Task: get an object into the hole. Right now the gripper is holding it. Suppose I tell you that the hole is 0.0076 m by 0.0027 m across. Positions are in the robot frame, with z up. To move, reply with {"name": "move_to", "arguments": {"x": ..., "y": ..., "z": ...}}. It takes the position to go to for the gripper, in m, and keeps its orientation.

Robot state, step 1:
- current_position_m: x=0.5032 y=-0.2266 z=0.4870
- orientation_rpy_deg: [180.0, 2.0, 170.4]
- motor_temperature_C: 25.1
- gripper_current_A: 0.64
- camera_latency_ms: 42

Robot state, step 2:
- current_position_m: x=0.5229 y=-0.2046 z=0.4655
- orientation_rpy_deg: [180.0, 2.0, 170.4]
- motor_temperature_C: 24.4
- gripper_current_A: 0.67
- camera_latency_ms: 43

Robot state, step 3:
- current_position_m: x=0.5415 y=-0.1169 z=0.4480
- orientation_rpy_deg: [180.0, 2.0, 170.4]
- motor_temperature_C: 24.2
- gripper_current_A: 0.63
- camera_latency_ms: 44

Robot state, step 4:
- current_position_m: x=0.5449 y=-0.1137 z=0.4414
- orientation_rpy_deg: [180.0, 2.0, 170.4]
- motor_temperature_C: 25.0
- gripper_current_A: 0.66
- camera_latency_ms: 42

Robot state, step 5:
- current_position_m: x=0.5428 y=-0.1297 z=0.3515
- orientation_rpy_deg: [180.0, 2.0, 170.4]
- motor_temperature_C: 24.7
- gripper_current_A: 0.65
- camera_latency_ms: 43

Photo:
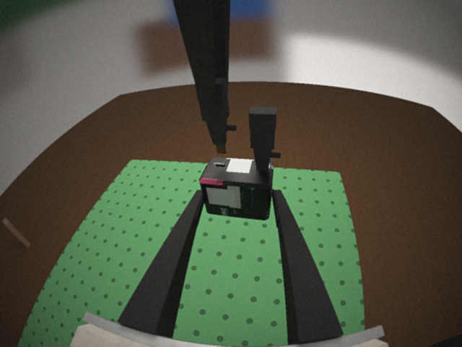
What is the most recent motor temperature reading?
24.7 C
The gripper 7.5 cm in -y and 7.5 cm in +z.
{"name": "move_to", "arguments": {"x": 0.5428, "y": -0.2047, "z": 0.4265}}
